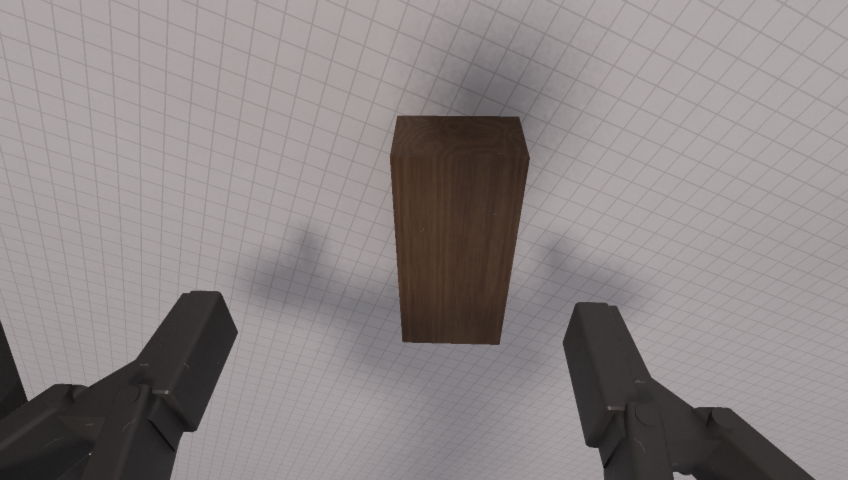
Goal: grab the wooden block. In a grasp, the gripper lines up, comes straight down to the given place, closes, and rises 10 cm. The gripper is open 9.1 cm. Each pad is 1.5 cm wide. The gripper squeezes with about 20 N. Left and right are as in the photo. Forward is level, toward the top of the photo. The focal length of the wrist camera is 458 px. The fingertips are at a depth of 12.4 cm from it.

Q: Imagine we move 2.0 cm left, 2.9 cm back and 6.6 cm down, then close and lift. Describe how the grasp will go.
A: A finger hits the wooden block on the way in.

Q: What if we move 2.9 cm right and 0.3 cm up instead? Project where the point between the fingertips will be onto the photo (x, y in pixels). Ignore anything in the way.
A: (507, 329)

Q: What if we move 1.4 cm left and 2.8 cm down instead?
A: (362, 247)

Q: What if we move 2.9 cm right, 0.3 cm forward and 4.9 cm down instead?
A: (493, 202)
